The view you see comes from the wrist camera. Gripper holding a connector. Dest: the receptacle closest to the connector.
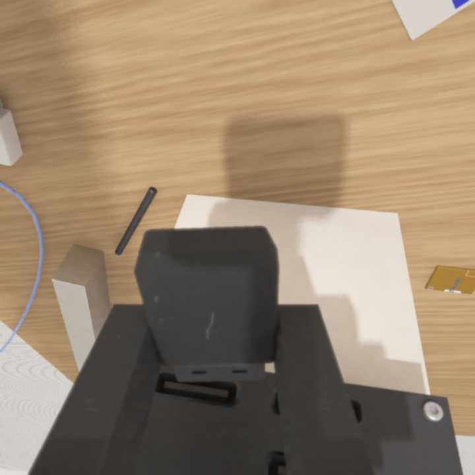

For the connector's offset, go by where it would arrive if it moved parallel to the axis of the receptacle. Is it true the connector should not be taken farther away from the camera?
No
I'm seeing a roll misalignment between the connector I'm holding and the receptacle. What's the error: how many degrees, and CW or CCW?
9° CCW
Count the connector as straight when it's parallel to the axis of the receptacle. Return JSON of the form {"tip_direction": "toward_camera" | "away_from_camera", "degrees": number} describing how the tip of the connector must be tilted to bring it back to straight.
{"tip_direction": "away_from_camera", "degrees": 6}
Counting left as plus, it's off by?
-8.4 mm
